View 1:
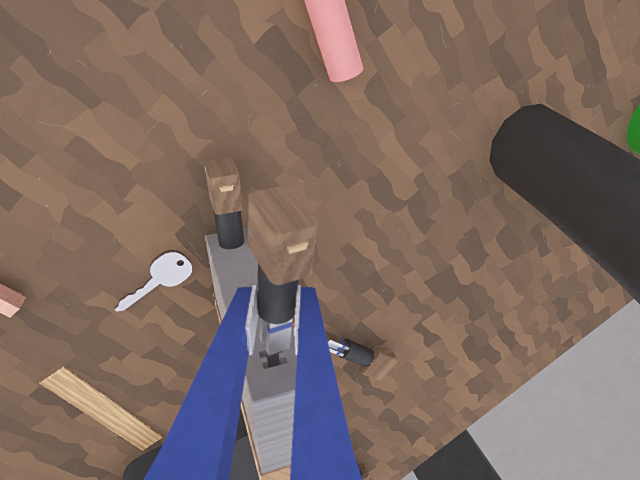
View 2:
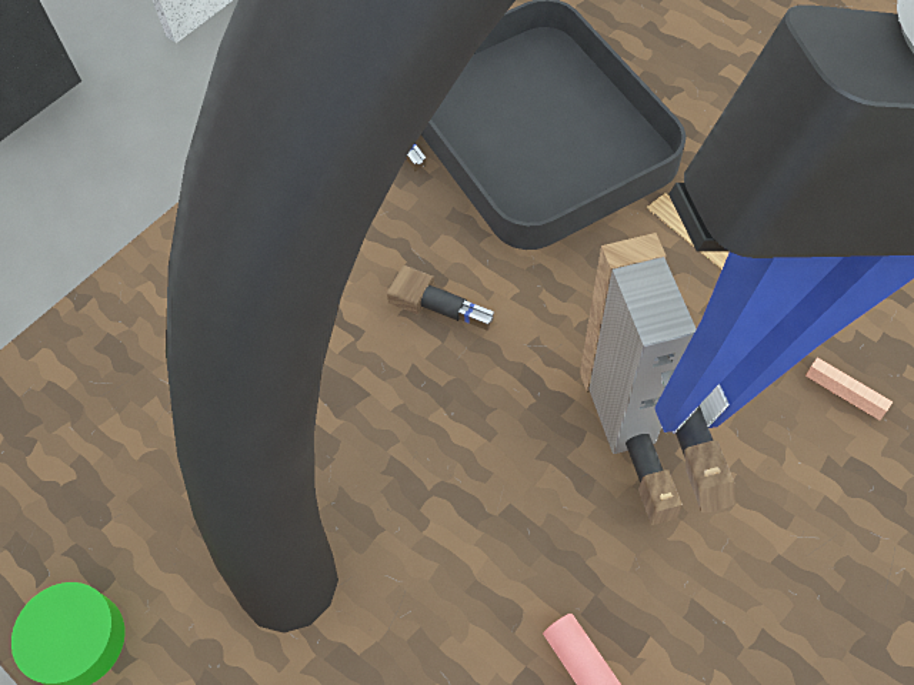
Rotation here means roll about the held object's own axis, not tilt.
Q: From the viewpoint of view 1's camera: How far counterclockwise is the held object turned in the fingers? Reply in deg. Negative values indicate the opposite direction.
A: +28
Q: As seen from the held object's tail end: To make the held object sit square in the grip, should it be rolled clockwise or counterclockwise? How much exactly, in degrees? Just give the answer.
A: 28° clockwise
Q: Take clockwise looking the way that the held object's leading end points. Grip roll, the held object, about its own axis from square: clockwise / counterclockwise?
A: counterclockwise
